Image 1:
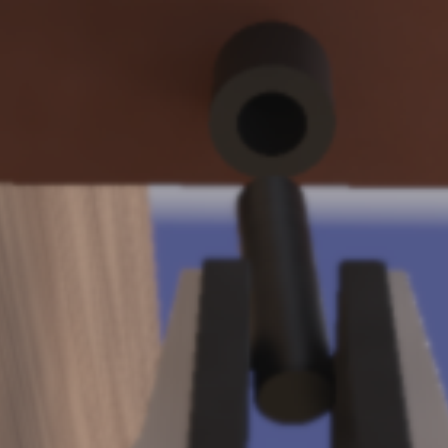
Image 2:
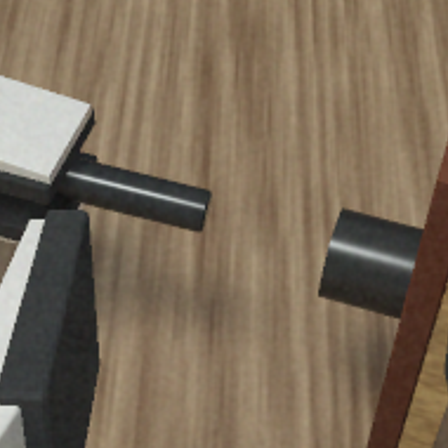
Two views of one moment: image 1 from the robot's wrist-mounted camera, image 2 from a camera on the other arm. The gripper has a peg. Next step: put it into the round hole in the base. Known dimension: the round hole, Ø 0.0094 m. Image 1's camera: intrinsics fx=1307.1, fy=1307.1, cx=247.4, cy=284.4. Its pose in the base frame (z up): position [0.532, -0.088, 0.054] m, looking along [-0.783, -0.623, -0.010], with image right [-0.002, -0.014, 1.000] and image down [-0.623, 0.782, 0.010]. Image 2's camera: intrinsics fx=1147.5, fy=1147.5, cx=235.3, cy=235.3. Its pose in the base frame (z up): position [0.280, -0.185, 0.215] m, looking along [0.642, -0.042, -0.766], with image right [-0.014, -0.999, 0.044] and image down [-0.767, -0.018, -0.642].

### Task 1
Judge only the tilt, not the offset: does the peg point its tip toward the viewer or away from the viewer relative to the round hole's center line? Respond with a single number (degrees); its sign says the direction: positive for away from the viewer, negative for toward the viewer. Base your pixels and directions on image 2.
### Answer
+7

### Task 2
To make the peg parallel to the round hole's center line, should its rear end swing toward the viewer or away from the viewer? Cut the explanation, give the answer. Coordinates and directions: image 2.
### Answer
Away

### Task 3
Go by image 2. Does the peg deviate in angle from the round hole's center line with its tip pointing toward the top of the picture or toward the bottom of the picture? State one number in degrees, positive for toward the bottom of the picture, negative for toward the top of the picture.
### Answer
-1

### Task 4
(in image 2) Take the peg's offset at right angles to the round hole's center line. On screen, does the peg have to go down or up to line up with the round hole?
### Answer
Down

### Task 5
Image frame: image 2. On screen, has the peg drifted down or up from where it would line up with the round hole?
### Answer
Up

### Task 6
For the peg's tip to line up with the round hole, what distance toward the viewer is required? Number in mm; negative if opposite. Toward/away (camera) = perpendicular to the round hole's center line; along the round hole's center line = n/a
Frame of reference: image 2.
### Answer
+1.3

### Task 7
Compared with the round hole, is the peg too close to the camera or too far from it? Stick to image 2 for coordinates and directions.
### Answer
Too far
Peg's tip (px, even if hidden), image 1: [270, 203]
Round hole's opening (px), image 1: [272, 124]
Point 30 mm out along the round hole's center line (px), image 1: [272, 242]
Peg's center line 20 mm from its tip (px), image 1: [284, 312]
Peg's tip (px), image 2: [207, 212]
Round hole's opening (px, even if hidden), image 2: [331, 252]
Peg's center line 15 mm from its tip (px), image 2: [129, 192]
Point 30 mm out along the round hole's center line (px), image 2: [174, 209]
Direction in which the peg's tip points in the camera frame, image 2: [0.97, 0.24, -0.05]
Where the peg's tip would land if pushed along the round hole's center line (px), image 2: [333, 246]
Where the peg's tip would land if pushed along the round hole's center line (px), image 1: [270, 112]

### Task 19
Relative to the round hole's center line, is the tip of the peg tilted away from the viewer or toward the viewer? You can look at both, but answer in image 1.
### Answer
Toward
